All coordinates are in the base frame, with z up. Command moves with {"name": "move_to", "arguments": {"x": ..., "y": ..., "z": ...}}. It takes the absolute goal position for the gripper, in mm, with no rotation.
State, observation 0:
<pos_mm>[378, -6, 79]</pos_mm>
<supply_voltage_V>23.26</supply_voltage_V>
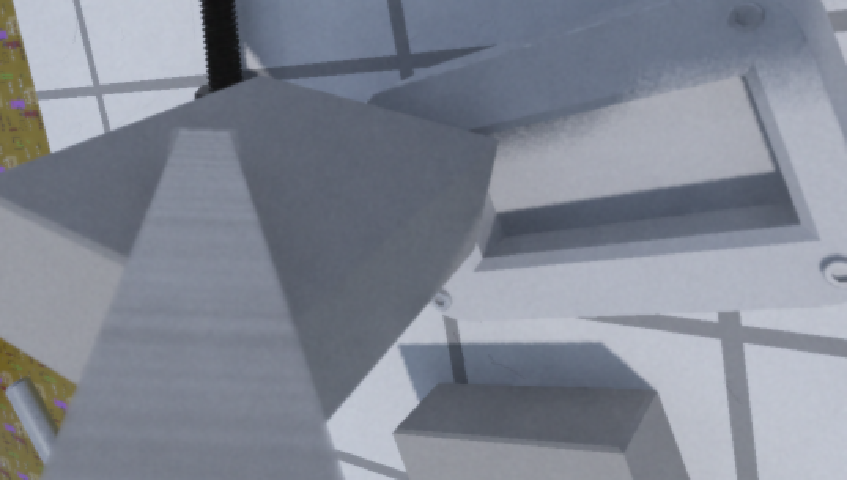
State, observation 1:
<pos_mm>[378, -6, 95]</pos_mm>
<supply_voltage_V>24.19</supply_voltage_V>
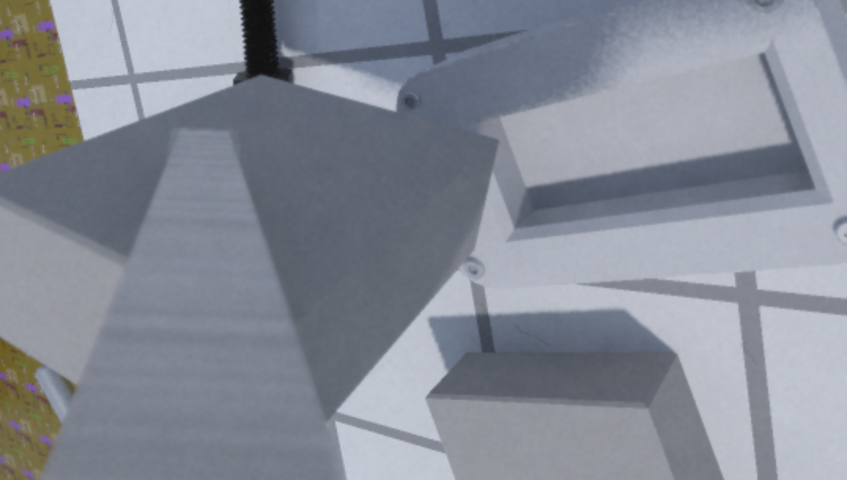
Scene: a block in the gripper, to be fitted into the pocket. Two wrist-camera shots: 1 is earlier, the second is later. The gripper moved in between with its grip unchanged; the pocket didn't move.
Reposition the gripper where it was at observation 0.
{"name": "move_to", "arguments": {"x": 378, "y": -6, "z": 79}}
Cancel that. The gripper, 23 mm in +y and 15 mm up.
{"name": "move_to", "arguments": {"x": 378, "y": 17, "z": 110}}
